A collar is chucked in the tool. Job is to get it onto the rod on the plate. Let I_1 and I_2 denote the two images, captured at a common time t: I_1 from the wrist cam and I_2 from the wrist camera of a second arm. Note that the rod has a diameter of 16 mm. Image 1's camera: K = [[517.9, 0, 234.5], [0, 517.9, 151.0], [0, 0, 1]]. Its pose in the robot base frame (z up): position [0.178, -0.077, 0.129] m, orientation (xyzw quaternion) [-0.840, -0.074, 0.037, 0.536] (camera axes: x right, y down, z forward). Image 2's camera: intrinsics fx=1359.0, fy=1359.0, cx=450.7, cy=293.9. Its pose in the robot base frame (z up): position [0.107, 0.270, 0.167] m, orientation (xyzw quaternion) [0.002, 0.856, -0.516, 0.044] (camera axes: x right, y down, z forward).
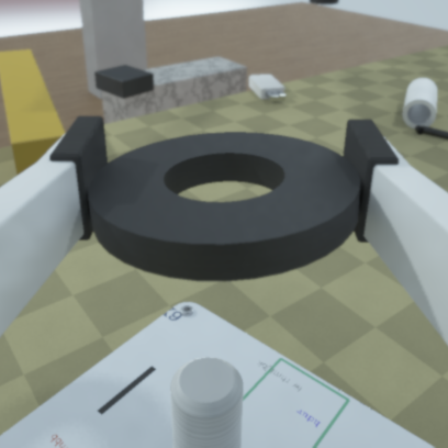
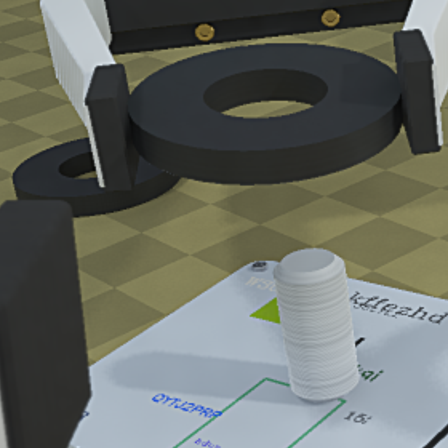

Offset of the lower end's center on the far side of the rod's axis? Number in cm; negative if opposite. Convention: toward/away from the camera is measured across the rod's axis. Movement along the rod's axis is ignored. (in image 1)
1.18
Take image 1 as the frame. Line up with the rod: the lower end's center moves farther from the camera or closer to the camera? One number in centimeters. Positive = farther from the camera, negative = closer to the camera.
-1.18
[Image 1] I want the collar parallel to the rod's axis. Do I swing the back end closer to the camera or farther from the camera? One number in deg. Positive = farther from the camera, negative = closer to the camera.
-4
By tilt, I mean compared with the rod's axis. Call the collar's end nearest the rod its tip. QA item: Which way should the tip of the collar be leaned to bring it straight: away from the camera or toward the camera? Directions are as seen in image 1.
The tip should be leaned 4° away from the camera.
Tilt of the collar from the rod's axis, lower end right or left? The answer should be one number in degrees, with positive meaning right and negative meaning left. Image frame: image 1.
3
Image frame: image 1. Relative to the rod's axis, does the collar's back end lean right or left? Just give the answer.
left
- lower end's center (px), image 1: [225, 206]
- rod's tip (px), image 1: [206, 379]
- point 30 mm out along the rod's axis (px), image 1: [206, 266]
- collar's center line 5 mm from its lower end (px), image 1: [224, 184]
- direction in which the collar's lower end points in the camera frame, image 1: [0.03, 0.93, 0.36]
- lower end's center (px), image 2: [269, 125]
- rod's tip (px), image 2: [307, 260]
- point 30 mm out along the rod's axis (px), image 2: [289, 133]
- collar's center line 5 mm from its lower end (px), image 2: [266, 102]
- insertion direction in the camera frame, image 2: [0.08, 0.88, 0.46]
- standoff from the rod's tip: 3.65 cm
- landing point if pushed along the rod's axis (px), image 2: [292, 286]
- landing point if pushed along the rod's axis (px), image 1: [224, 338]
